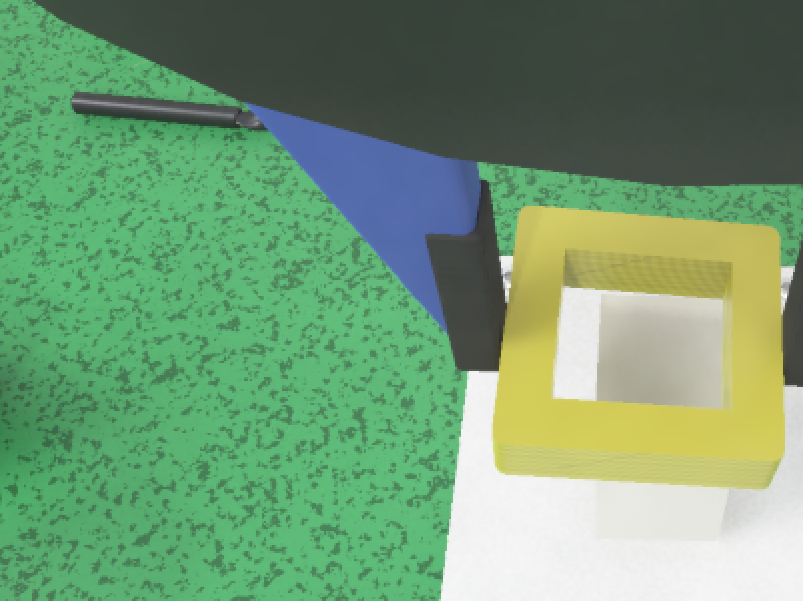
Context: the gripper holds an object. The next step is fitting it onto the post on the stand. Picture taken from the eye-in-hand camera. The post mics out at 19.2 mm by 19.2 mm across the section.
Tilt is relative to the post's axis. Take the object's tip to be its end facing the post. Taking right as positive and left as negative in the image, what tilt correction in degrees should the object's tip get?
3°

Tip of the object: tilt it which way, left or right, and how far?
3° to the right

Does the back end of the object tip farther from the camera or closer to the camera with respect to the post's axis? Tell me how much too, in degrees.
closer, 1°

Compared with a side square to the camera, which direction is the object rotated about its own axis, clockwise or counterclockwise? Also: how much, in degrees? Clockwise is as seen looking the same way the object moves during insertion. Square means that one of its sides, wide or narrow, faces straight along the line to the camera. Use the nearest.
counterclockwise, 5°

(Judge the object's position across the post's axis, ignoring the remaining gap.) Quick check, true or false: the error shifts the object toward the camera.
True

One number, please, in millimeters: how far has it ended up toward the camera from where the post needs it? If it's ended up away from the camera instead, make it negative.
+7.2 mm

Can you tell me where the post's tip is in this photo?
(671, 356)

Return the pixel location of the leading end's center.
(640, 362)

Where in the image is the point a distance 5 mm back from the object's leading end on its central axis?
(643, 341)

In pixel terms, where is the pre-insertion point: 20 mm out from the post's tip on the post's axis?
(679, 269)

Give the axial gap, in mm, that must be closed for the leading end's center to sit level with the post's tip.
10.1 mm

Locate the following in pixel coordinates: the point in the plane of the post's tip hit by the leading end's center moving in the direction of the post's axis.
(638, 401)

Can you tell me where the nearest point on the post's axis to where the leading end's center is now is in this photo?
(675, 314)

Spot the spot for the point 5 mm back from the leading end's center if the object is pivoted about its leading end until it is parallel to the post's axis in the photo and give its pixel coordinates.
(641, 340)
